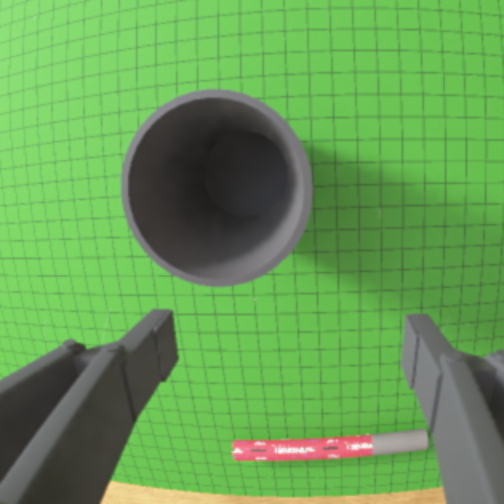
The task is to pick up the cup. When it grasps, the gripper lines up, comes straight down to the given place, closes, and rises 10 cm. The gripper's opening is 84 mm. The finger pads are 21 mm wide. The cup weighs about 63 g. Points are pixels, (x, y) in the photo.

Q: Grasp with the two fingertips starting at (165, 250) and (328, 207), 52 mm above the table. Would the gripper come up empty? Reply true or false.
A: false
